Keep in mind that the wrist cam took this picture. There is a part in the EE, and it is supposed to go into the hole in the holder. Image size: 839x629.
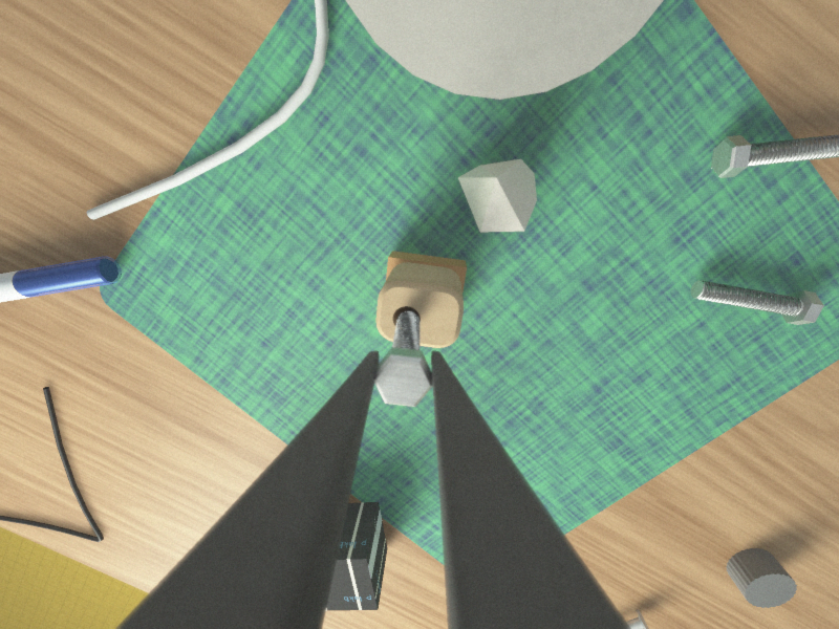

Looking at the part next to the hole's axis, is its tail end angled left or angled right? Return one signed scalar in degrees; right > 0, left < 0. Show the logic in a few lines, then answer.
Tip at (408, 321)
30 mm back along its center line: (405, 355)
If it were straight, that would be at (398, 361)
The difference has a component of 5.0 px right
At about 3.68 px/mm, that's 5.0 / 3.68 = 1.4 mm
Its tail end leans asin(1.4 / 30) = 3° that way, so its tip points left
=> +3
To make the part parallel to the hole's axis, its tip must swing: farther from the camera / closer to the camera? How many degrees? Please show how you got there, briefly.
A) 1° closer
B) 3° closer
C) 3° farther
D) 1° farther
If it were straight, the part would be seen about 21° from end-on
It's seen about 18° from end-on
Its tail end leans 21 - 18 = 3° closer to the camera, so its tip points farther from the camera
=> B
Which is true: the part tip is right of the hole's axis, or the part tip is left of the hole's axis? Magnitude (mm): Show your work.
Tip at (408, 321), hole at (406, 319)
Gap along the axis ≈ 1.3 mm
Pushed straight in, it lands at (408, 320)
Its miss has a component of 2.4 px right
Scale that way ≈ 2.9 px/mm
Offset = 2.4 / 2.9 = 0.8 mm
=> Right, 0.8 mm
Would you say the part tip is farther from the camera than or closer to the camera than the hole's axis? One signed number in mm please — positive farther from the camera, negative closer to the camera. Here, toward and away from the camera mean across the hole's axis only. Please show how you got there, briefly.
Tip at (408, 321), hole at (406, 319)
Gap along the axis ≈ 1.3 mm
Pushed straight in, it lands at (408, 320)
Its miss has a component of 0.6 px farther from the camera
Scale that way ≈ 2.7 px/mm
Offset = 0.6 / 2.7 = 0.2 mm
=> +0.2
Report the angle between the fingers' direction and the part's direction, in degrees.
0°
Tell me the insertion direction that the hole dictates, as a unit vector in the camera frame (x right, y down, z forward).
[0.06, -0.34, 0.94]
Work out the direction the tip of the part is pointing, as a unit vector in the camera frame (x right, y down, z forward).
[0.00, -0.28, 0.96]
